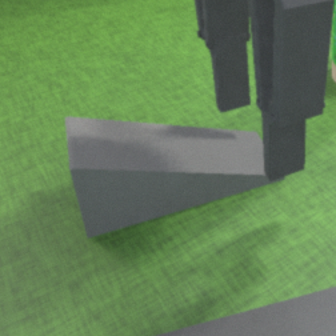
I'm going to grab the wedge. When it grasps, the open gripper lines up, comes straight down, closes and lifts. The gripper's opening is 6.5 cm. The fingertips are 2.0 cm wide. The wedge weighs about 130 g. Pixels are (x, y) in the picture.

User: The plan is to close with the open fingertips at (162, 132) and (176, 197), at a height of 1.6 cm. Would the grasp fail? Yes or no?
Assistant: No
